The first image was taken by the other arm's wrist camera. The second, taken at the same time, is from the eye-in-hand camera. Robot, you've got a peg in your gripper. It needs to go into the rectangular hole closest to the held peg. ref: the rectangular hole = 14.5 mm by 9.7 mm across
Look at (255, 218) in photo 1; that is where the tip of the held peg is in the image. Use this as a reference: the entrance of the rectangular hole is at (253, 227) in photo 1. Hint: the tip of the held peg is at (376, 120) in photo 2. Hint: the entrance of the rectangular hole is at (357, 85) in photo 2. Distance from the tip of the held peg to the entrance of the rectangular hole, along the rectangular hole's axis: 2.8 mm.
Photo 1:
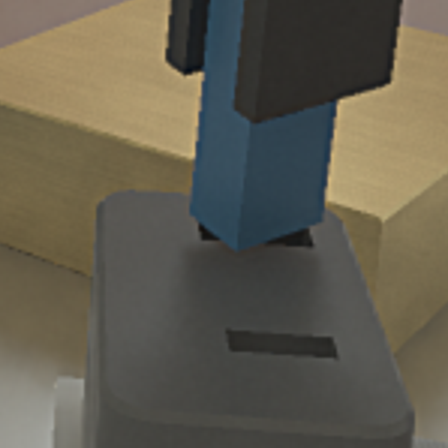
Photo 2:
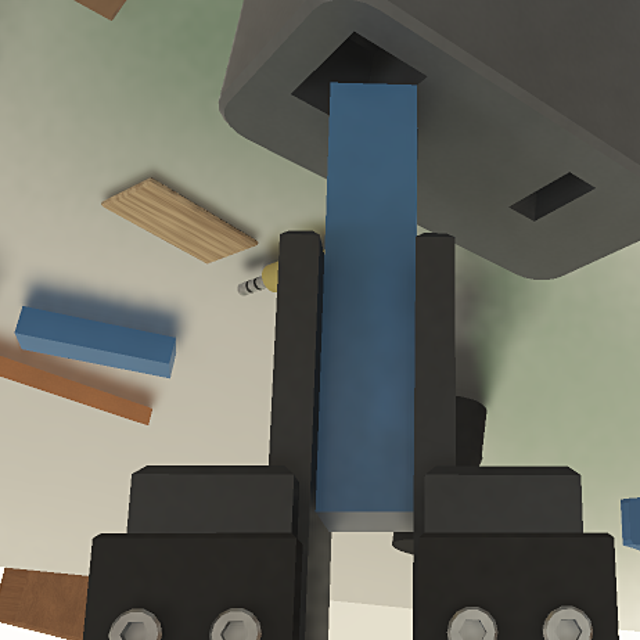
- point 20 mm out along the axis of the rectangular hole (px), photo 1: (266, 79)
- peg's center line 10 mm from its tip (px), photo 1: (263, 148)
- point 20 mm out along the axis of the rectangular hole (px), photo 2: (329, 236)
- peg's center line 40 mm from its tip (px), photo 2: (369, 455)
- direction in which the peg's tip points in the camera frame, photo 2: [-0.01, -0.97, 0.26]
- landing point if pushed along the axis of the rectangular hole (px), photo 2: (380, 100)
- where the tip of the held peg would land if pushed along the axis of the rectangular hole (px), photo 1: (254, 238)

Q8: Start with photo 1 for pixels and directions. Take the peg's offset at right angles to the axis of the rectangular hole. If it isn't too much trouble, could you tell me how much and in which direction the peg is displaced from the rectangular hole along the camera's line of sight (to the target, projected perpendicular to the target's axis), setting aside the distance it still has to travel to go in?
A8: 3.4 mm toward the camera

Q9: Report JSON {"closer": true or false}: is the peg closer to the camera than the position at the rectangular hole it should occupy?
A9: {"closer": true}

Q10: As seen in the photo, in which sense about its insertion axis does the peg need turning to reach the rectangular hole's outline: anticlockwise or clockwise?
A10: clockwise

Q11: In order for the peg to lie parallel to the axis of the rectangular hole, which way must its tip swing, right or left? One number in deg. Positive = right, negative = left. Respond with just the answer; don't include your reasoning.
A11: 1

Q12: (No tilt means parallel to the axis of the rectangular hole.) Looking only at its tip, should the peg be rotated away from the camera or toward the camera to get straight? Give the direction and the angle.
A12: Toward the camera, 8°
